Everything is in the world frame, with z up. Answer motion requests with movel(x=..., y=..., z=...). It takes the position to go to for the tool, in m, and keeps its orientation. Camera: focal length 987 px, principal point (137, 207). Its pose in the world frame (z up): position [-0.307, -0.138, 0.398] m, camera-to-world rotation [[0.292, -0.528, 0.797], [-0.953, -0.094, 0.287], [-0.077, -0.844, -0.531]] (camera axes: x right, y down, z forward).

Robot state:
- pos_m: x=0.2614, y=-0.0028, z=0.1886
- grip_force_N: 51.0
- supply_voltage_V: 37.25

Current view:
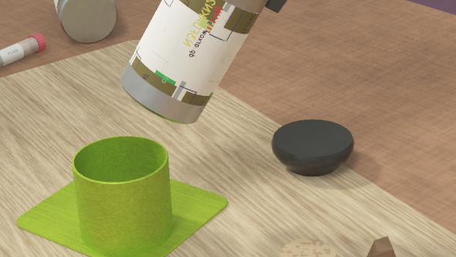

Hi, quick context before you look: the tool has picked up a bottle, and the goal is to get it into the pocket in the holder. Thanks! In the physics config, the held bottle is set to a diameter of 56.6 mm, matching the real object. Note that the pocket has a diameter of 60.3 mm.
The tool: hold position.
movel(x=0.2614, y=-0.0028, z=0.1886)
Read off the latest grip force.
51.0 N
